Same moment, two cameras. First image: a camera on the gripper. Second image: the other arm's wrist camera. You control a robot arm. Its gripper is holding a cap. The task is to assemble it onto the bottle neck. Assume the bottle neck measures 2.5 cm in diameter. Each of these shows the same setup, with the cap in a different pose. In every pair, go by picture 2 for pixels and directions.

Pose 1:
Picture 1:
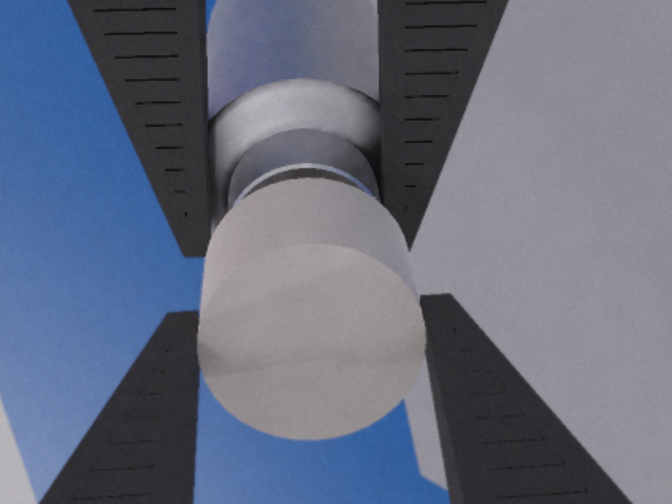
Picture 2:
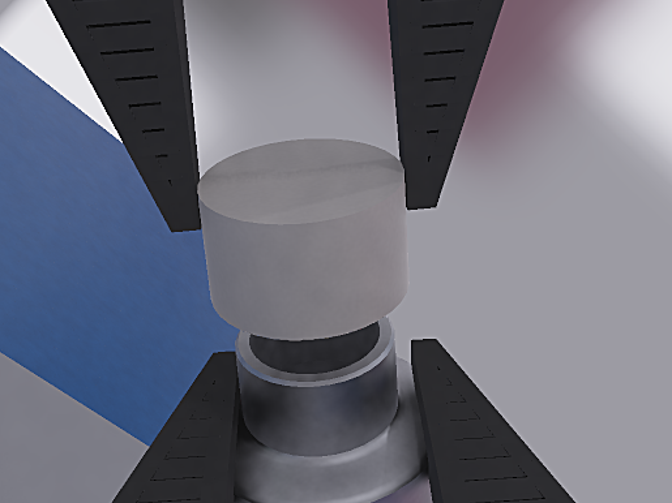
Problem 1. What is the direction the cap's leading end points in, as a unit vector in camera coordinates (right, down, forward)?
[0.06, 0.95, 0.31]

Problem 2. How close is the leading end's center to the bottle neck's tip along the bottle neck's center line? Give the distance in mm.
8.8 mm

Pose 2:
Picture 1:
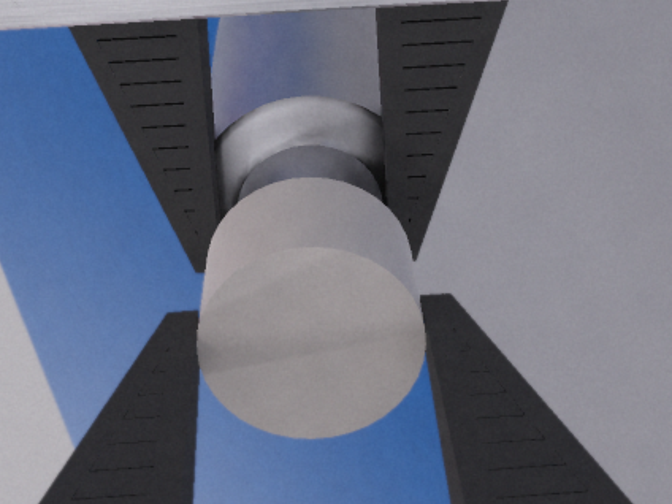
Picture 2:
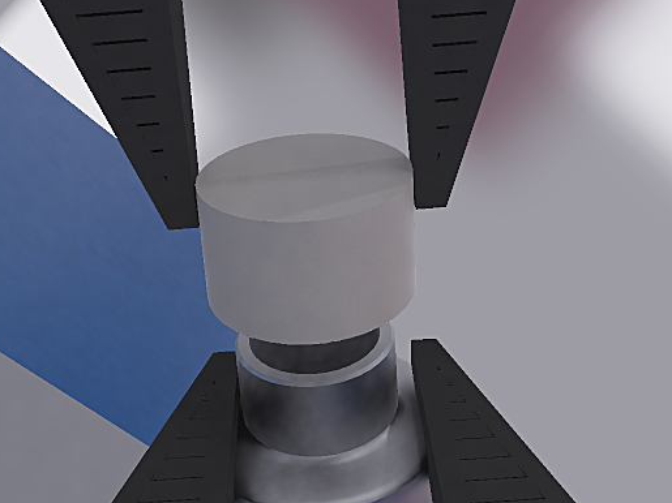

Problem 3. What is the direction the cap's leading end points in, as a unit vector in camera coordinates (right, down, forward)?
[0.05, 0.95, 0.31]

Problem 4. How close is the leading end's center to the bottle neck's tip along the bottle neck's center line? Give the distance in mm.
11.8 mm

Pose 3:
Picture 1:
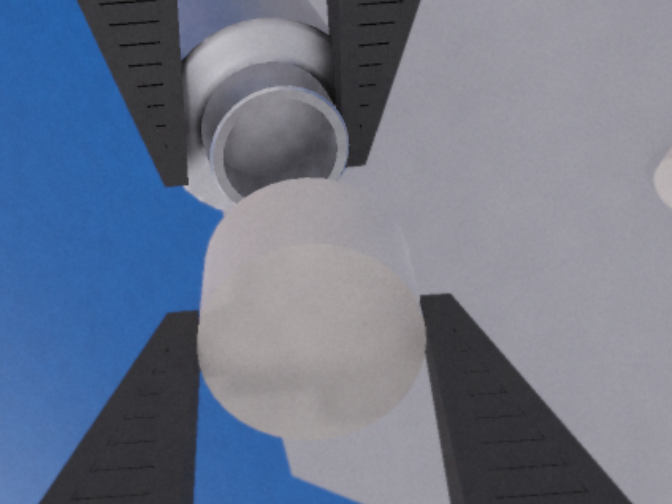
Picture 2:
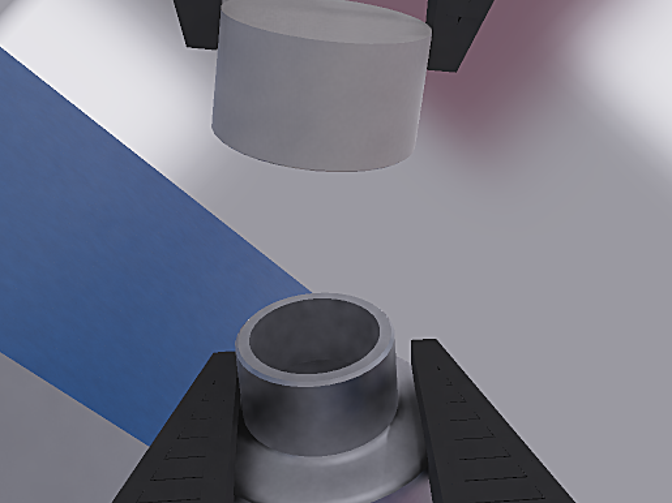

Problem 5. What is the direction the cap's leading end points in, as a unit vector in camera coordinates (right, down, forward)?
[-0.12, 0.95, 0.27]

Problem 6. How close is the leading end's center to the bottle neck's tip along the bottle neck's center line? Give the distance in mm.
31.8 mm

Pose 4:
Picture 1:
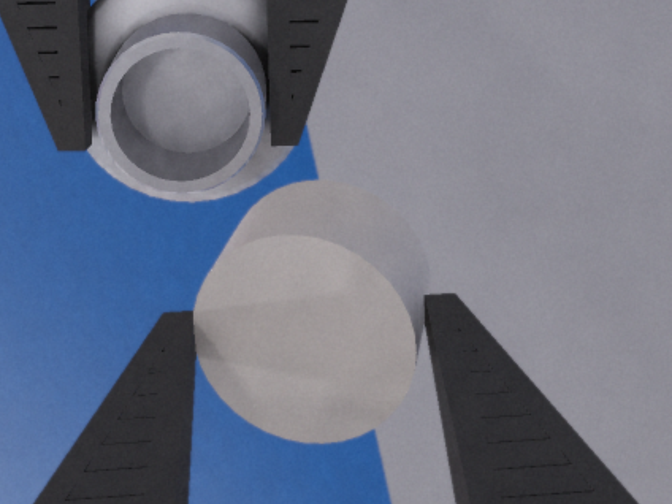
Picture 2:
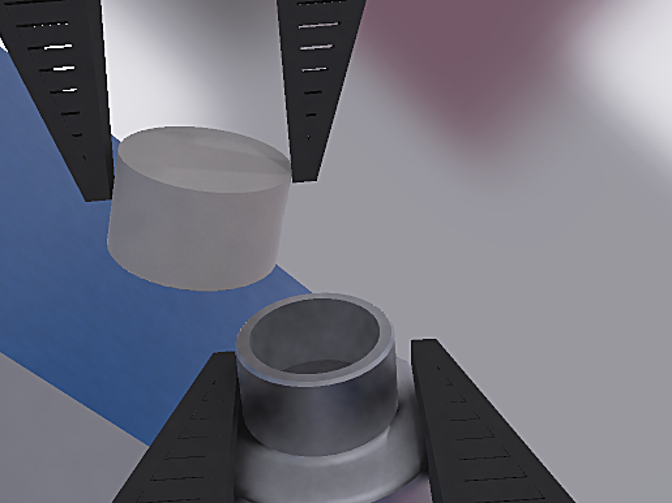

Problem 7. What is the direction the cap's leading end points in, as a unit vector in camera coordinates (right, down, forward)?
[-0.18, 0.95, 0.27]

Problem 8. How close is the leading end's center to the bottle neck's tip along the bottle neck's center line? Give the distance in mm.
3.8 mm

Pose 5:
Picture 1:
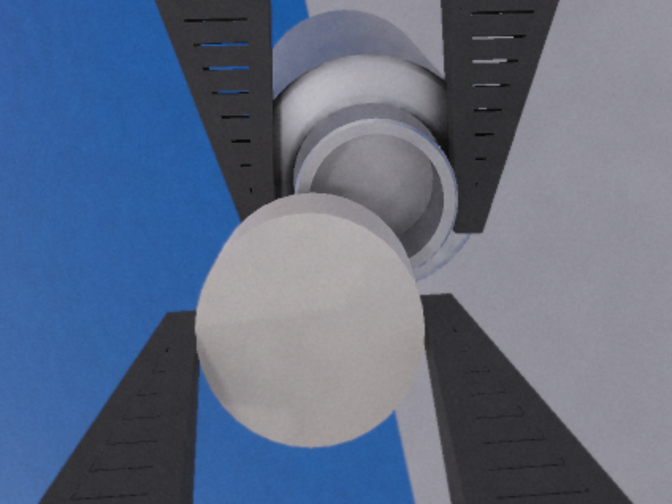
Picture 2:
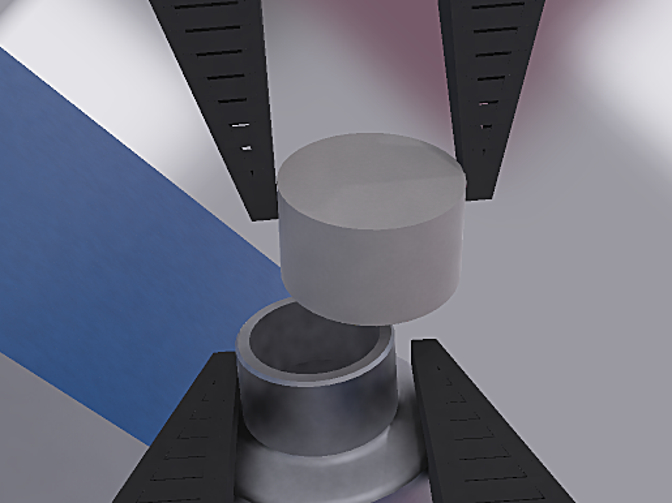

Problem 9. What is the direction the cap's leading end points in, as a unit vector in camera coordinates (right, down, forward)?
[0.01, 0.91, 0.42]

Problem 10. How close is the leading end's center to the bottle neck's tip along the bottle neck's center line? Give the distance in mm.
3.3 mm

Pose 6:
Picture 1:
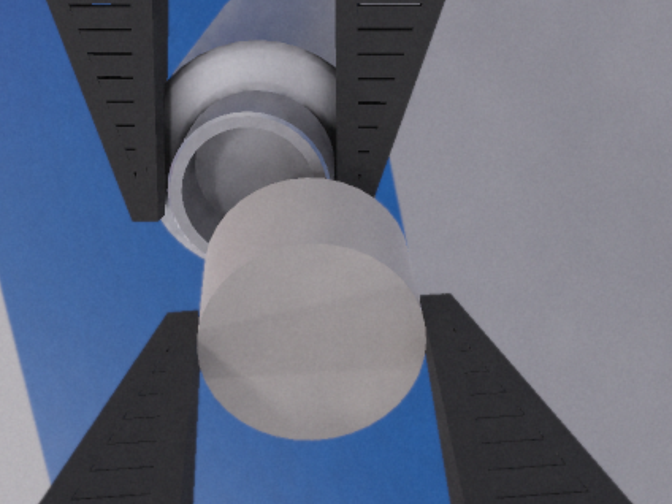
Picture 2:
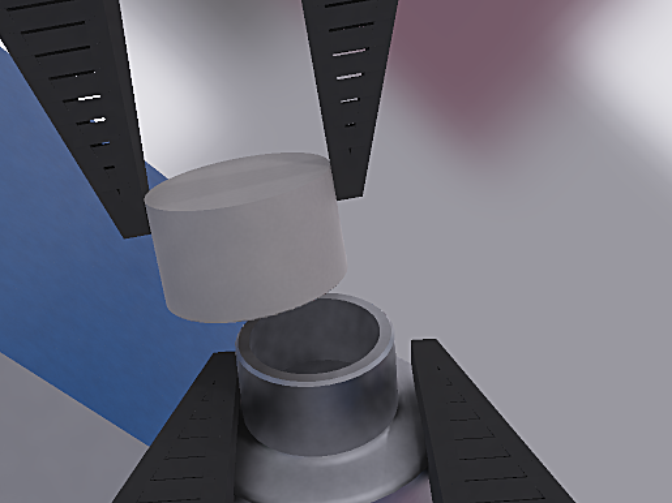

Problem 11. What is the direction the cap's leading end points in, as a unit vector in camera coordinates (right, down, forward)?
[0.16, 0.97, 0.17]

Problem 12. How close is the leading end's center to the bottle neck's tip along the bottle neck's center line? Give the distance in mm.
3.9 mm
